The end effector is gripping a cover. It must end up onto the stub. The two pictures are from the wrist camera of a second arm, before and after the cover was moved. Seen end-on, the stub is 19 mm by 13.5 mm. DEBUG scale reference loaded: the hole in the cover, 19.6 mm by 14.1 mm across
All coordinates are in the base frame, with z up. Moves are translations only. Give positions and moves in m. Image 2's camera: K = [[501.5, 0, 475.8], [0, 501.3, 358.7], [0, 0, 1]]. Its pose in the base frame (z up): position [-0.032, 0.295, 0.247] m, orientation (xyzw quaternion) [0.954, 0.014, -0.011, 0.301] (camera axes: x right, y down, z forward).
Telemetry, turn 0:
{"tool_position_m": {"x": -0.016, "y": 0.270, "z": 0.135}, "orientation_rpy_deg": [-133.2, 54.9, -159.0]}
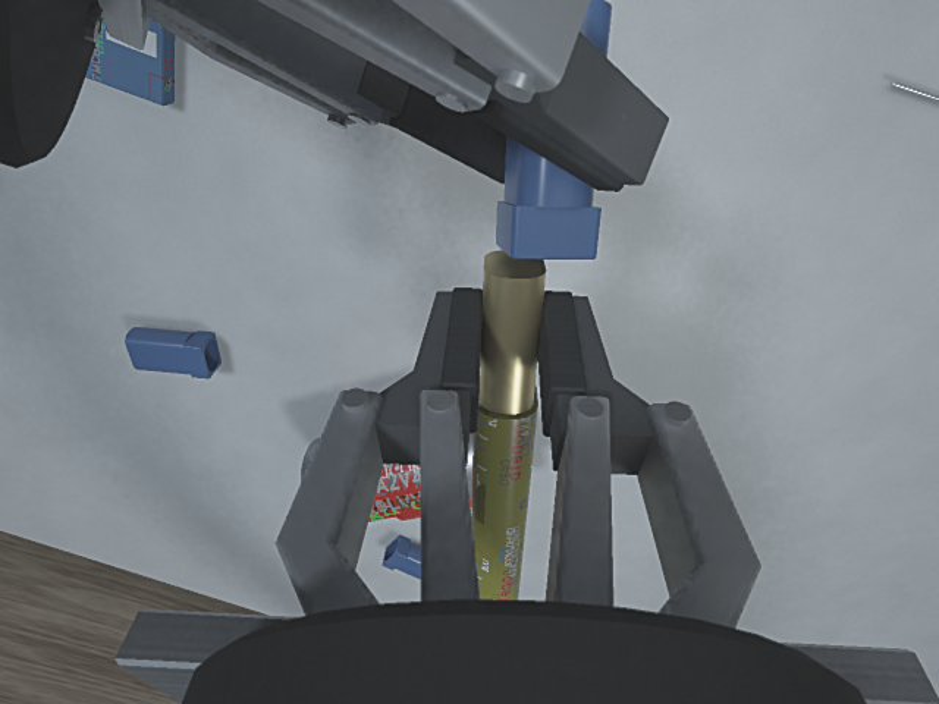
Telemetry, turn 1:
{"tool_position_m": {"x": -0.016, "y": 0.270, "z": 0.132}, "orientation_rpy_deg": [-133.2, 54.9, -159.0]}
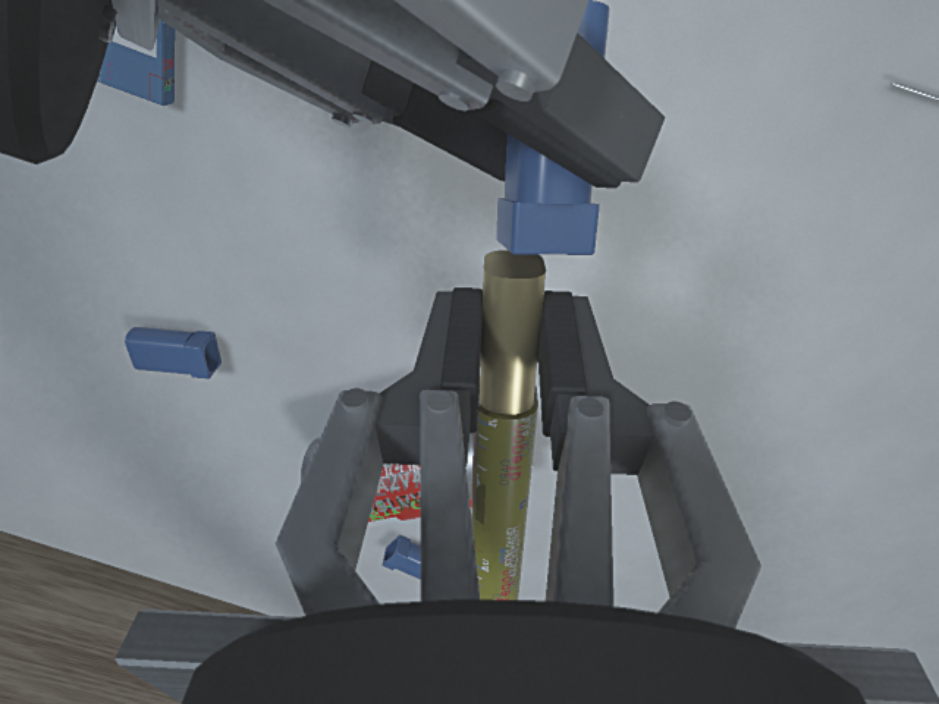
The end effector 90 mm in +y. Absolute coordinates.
{"x": -0.016, "y": 0.360, "z": 0.132}
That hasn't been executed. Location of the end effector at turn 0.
{"x": -0.016, "y": 0.270, "z": 0.135}
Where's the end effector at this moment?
{"x": -0.016, "y": 0.270, "z": 0.132}
